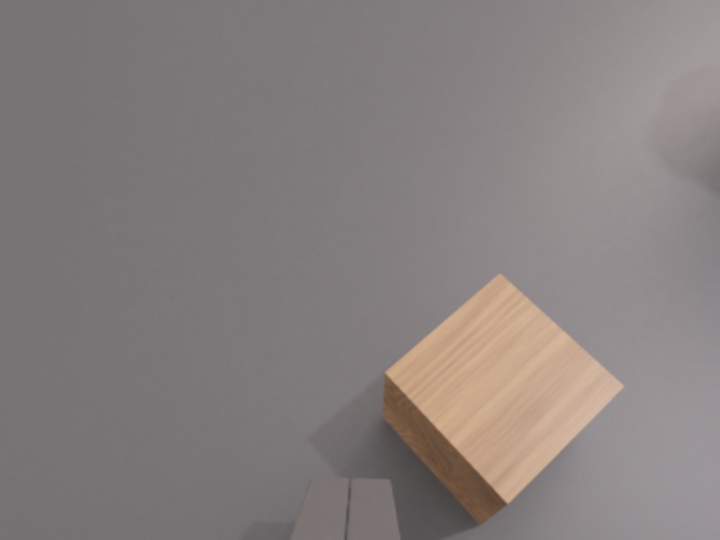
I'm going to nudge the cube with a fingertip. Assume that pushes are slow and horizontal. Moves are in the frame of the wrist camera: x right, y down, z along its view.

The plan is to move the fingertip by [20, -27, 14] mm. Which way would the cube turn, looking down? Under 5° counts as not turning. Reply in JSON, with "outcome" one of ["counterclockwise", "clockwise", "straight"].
{"outcome": "clockwise"}

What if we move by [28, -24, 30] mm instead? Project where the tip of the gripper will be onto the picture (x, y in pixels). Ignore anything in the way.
[460, 390]
